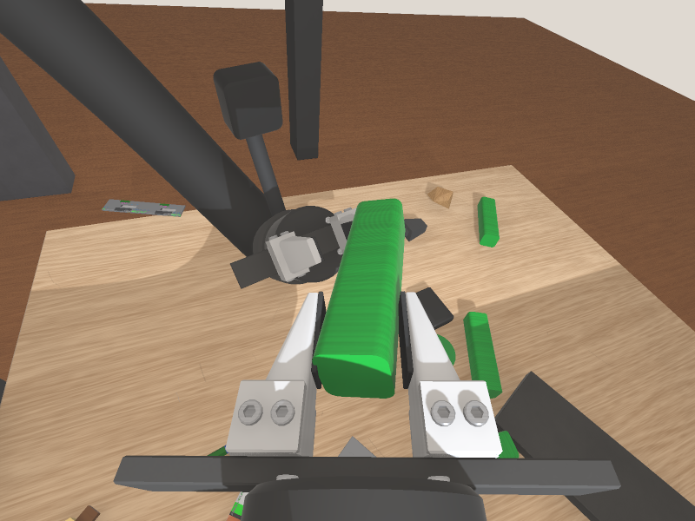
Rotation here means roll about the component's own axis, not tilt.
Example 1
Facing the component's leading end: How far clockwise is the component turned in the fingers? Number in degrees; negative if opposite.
10.1
